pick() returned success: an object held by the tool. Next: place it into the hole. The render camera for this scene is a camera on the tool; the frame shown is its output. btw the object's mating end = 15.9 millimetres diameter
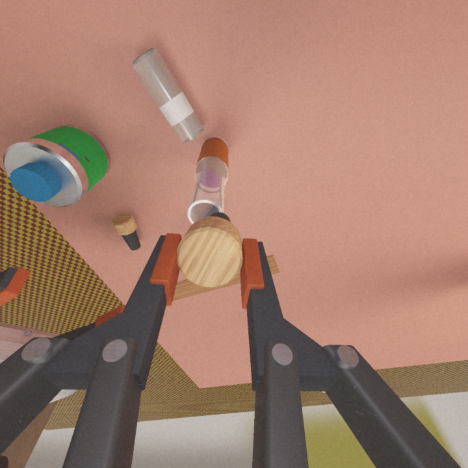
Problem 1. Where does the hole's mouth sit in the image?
(205, 215)

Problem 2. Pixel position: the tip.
(218, 223)

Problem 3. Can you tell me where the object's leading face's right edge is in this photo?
(230, 225)

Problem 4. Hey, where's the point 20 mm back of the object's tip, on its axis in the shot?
(215, 237)

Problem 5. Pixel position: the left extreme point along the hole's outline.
(190, 213)

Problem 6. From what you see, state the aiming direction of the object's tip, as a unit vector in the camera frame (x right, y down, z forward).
[0.00, -0.34, 0.94]

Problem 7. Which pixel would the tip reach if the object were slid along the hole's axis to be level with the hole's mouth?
(219, 212)

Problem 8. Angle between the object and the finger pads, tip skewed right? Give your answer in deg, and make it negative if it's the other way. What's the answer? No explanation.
3

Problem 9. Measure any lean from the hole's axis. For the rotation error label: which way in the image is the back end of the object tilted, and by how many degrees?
Left, 4°

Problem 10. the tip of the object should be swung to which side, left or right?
left

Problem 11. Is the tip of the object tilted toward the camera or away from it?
away

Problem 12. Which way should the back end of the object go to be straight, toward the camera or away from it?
Away from the camera, by 18°.

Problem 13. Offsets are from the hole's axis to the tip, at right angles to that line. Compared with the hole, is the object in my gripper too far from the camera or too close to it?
It's too close to the camera.
